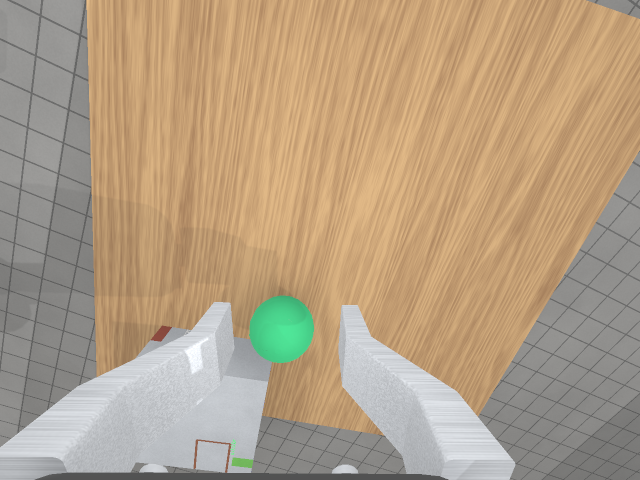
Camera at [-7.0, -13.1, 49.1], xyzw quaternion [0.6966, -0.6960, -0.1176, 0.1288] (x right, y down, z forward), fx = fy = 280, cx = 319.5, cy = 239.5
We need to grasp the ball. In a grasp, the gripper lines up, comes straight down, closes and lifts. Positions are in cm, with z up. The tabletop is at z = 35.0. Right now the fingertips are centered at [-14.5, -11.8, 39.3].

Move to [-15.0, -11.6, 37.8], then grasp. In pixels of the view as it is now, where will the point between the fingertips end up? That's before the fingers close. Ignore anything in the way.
[284, 316]

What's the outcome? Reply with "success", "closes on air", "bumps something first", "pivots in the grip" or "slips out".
slips out

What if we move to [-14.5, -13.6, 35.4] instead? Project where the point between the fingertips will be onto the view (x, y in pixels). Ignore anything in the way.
[324, 282]

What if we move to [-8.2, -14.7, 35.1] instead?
[348, 163]

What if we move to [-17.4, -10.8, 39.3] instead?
[265, 380]
